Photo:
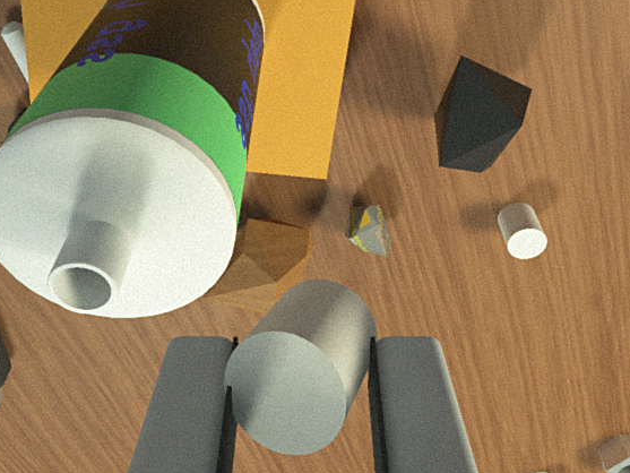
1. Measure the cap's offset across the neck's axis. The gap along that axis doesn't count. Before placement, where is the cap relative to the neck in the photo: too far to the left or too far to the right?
It's too far to the right.
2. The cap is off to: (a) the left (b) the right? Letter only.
b
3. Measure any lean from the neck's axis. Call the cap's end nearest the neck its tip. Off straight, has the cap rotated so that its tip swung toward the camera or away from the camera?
Away from the camera
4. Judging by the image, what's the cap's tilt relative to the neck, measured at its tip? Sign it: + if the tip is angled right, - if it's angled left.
22°
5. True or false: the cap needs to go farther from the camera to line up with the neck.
True
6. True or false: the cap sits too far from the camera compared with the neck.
False
